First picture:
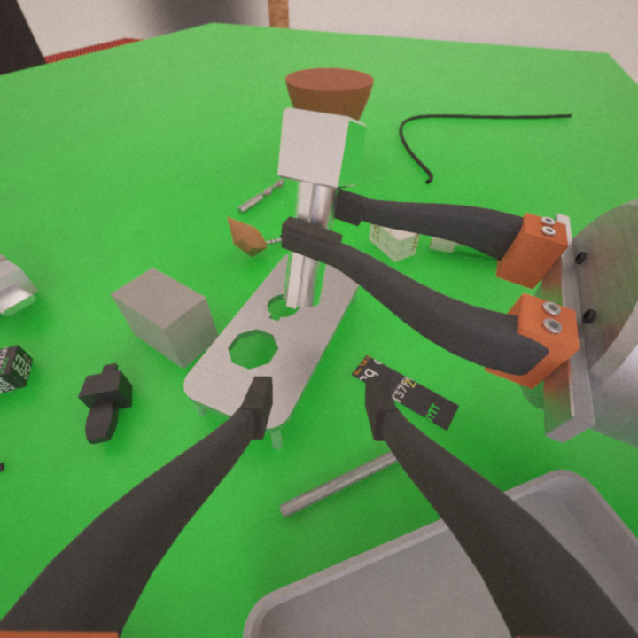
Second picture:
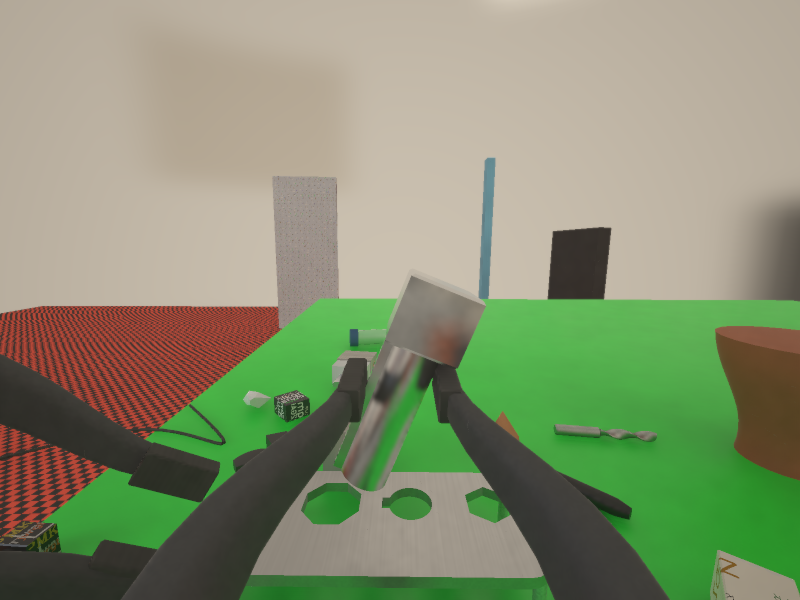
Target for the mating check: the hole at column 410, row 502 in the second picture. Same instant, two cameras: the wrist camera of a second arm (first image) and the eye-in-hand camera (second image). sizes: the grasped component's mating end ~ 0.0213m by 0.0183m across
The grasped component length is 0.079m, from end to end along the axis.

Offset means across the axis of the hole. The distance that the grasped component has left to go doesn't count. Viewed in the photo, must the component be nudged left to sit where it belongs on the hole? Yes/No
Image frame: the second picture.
No
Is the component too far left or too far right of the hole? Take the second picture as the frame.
left
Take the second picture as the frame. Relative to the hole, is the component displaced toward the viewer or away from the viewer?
Toward the viewer
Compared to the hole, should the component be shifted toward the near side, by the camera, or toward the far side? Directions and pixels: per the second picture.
Toward the far side, 22 mm.
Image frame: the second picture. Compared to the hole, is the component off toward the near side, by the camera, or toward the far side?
Toward the near side, 22 mm.
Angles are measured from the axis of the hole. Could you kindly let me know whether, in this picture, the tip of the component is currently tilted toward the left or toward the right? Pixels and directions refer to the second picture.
The tip is tilted toward the left.
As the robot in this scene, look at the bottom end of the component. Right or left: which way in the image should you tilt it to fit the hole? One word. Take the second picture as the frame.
right
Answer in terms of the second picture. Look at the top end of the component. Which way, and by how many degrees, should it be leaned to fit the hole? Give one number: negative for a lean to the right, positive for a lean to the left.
+22°
